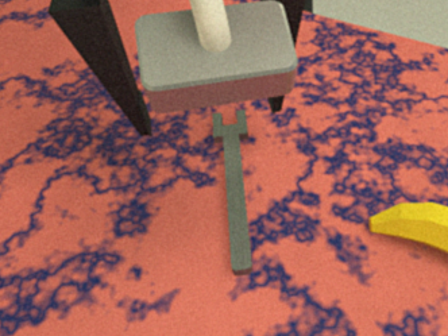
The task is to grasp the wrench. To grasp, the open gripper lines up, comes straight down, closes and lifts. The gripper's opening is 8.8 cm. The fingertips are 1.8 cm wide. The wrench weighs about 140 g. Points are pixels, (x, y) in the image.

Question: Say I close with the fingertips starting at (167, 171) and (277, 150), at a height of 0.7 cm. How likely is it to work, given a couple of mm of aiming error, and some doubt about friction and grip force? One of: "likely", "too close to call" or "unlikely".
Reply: too close to call
